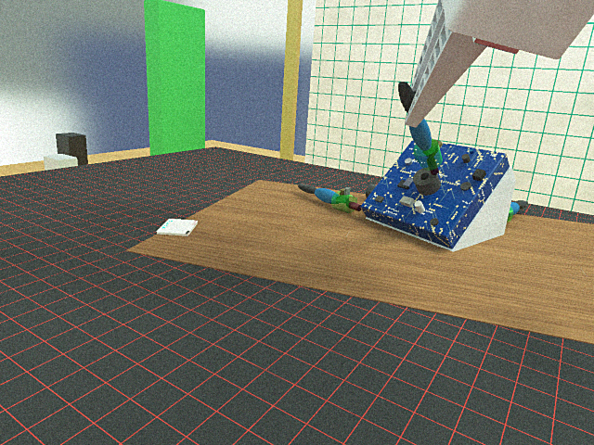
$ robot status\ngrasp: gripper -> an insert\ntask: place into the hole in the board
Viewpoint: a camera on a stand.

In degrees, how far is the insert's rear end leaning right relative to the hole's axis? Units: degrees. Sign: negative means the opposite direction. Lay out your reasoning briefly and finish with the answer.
Tip at [435, 172]
50 mm back along its center line: [418, 127]
If it were straight, that would be at [415, 126]
The difference has a component of 2.7 px right
At about 1.46 px/mm, that's 2.7 / 1.46 = 1.8 mm
Its rear end leans asin(1.8 / 50) = 2° that way, so its tip points left
Final answer: +2
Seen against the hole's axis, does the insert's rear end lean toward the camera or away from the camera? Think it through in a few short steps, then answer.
If it were straight, the insert would be seen about 46° from end-on
It's seen about 44° from end-on
Its rear end leans 46 - 44 = 2° toward the camera, so its tip points away from the camera
Final answer: toward
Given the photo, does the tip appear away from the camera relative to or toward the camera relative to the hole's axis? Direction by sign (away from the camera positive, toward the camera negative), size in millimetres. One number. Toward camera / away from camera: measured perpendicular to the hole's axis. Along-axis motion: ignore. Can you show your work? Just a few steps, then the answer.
Tip at [435, 172], hole at [424, 176]
Gap along the axis ≈ 1.7 mm
Pushed straight in, it lands at [435, 173]
Its miss has a component of 2.0 px toward the camera
Scale that way ≈ 0.86 px/mm
Offset = 2.0 / 0.86 = 2.3 mm
Final answer: -2.3
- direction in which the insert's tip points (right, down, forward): [0.46, 0.59, 0.66]
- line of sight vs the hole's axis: 46°
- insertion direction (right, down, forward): [0.49, 0.60, 0.63]
